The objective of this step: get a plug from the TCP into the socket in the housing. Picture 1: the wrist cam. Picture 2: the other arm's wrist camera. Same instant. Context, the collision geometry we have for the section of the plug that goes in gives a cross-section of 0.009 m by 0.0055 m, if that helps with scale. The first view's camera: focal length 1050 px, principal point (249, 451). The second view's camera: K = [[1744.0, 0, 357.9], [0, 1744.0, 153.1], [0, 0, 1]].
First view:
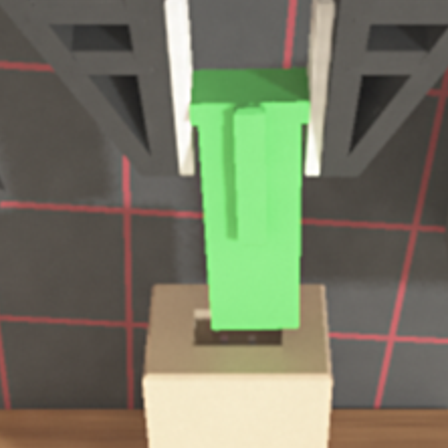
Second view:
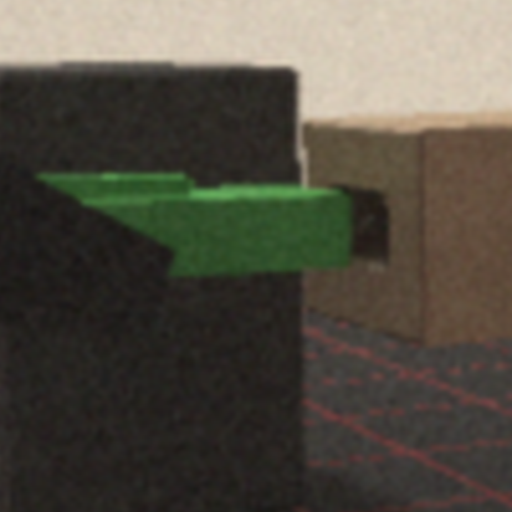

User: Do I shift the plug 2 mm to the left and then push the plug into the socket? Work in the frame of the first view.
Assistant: Yes. It's already straight, so go ahead.
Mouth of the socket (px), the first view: (238, 327)
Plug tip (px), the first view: (255, 313)
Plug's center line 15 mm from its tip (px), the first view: (252, 193)
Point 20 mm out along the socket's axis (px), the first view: (236, 162)
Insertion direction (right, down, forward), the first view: [0.00, 0.69, 0.72]
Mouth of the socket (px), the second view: (357, 226)
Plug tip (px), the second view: (324, 225)
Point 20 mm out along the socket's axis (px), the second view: (112, 244)
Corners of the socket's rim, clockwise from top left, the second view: (329, 182), (387, 191), (388, 272), (330, 258)
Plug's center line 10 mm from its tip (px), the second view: (207, 230)
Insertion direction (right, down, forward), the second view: [0.88, -0.04, 0.47]
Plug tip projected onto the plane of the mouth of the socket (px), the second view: (346, 223)
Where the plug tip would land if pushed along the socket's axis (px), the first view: (255, 327)
